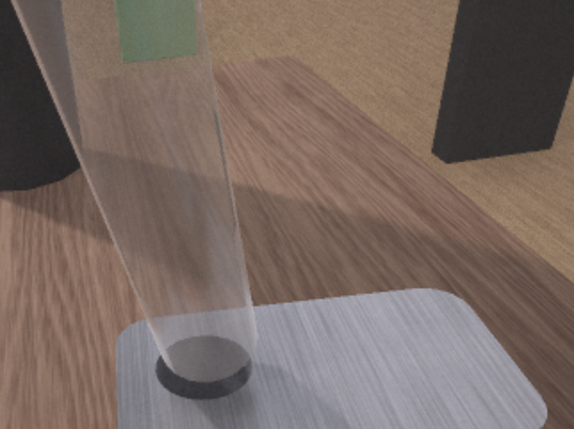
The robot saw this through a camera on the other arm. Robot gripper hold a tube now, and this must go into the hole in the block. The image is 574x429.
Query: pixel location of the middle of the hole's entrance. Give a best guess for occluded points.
(203, 365)
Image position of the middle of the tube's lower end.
(208, 341)
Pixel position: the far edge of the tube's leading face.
(205, 306)
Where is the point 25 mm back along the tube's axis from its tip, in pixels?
(186, 265)
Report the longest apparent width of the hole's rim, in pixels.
97
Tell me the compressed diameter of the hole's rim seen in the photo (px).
64
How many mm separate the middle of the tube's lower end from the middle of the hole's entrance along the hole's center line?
7 mm
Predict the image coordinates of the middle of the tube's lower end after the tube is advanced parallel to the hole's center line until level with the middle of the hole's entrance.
(209, 366)
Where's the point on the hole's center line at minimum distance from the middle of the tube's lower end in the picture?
(202, 341)
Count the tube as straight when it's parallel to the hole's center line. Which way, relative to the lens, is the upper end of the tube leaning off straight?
Toward the lens
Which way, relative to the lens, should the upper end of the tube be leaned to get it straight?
Away from the lens
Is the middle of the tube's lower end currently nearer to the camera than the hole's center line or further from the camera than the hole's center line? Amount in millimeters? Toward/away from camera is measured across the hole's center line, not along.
0 mm
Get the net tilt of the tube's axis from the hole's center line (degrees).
19.7
